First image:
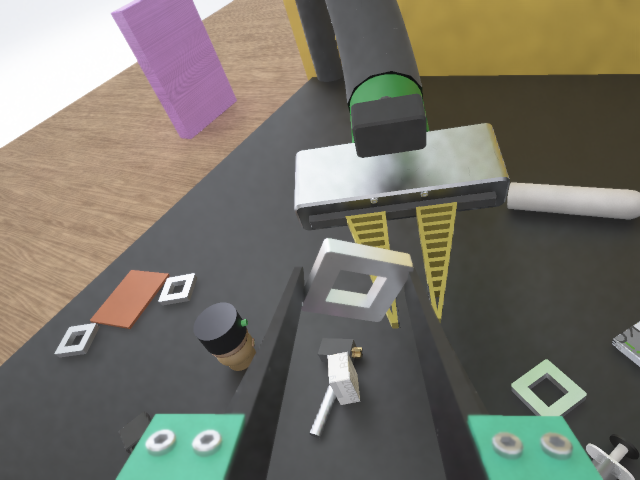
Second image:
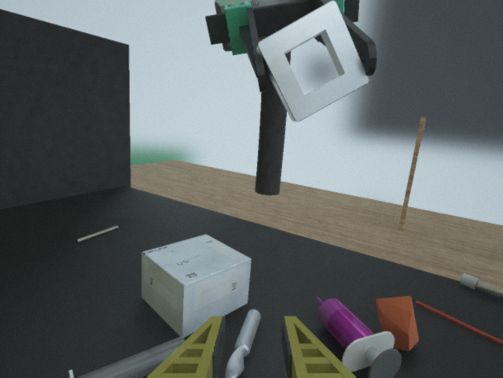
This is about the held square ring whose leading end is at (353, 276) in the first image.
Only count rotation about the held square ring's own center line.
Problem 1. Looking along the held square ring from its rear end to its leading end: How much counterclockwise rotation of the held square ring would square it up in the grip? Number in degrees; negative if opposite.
+20
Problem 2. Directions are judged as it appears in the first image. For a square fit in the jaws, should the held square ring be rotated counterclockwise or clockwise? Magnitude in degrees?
20 deg counterclockwise
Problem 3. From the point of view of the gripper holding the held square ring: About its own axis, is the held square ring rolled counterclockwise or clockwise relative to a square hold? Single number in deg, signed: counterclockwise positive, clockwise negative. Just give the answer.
-20
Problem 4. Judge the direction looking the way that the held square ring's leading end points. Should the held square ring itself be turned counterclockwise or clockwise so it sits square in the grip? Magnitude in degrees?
20 deg counterclockwise
